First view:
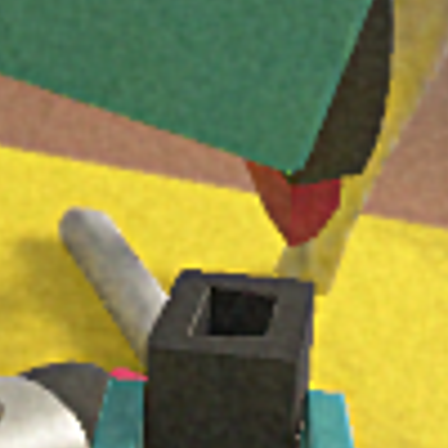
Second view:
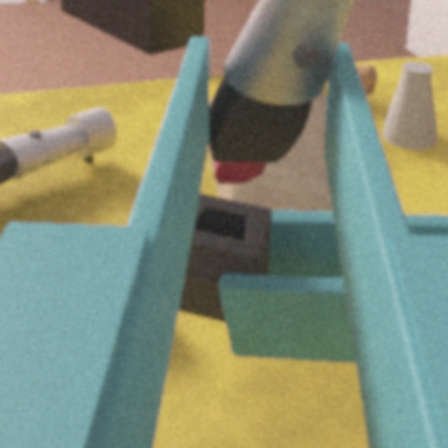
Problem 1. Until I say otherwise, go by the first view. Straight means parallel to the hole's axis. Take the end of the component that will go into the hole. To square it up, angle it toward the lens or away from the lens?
Toward the lens

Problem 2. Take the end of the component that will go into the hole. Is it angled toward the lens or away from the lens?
Away from the lens

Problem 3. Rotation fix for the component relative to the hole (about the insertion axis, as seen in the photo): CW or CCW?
CW

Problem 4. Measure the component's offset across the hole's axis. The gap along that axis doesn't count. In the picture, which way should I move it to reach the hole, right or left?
left

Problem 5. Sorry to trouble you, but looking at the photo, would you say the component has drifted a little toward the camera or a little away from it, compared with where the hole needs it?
toward

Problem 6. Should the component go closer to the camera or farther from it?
Farther
